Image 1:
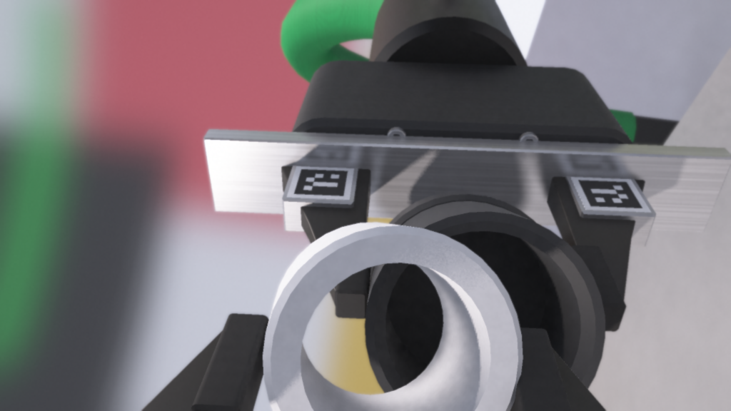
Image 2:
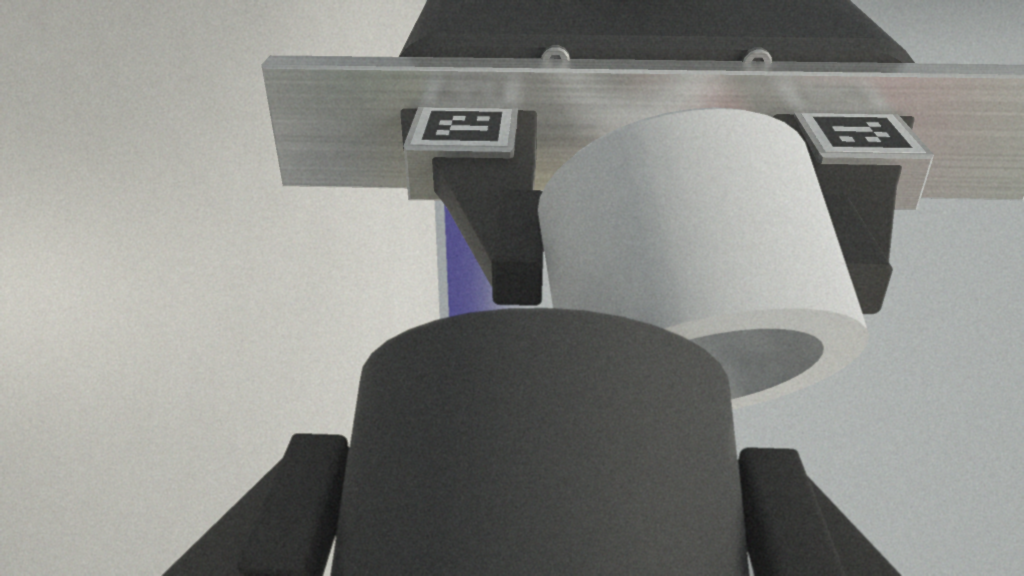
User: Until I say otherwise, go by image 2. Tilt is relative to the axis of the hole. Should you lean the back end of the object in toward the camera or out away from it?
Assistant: away

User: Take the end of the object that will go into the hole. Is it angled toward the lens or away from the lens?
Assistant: Away from the lens

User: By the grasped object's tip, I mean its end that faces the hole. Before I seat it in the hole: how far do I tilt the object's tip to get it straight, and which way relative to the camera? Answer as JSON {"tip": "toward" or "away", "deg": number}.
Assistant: {"tip": "toward", "deg": 6}

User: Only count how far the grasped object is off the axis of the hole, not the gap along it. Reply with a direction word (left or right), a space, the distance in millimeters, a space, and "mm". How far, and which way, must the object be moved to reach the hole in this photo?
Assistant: left 20 mm

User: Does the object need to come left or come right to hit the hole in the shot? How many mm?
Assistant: Left, 20 mm

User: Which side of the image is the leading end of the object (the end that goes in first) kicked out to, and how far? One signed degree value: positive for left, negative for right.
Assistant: -8°

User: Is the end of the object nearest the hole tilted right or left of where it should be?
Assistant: right
